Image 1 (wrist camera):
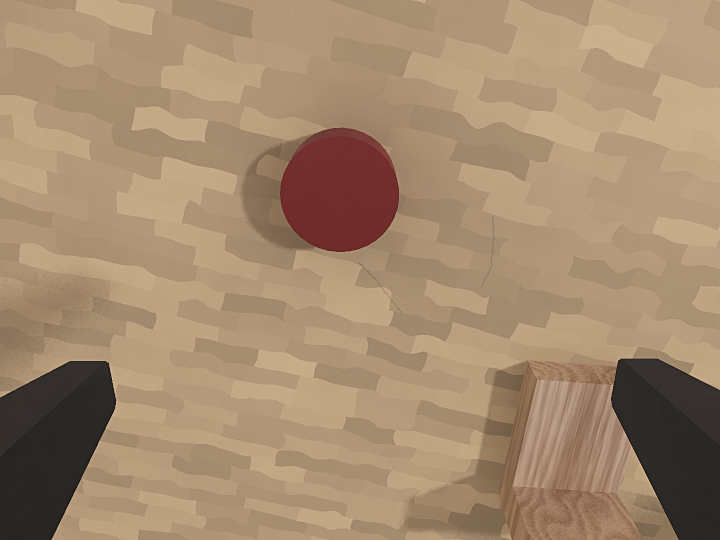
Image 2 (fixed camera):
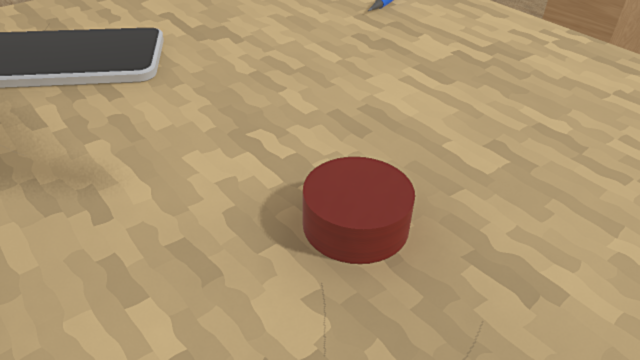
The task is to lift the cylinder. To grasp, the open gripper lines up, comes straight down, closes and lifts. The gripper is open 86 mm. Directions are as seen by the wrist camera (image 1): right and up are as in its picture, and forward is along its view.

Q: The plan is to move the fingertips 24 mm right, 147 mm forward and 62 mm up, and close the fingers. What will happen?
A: A finger hits the cylinder on the way in.
